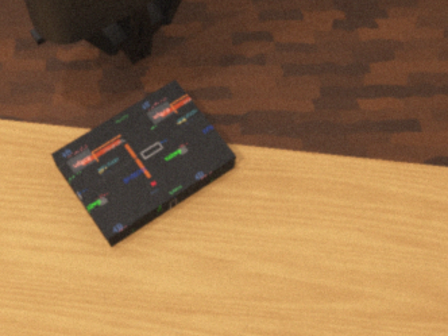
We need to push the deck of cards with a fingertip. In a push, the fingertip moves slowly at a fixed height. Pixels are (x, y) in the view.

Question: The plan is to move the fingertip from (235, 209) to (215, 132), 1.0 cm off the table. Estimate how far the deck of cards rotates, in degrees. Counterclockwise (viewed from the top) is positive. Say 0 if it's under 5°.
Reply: 28

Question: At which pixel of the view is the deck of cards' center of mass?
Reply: (144, 161)

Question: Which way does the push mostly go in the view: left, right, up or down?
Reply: up
